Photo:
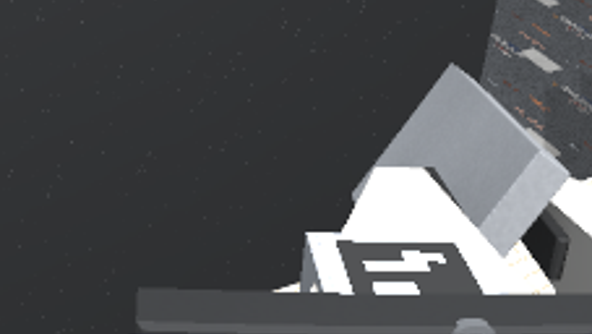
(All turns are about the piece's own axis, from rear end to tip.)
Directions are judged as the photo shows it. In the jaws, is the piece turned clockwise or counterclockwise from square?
Clockwise

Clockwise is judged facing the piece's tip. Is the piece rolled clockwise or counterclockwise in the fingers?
Counterclockwise

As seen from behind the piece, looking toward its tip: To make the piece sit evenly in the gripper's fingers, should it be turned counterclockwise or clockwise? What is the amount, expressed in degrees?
32° counterclockwise

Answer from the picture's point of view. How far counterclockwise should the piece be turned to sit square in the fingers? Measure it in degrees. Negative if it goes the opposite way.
32
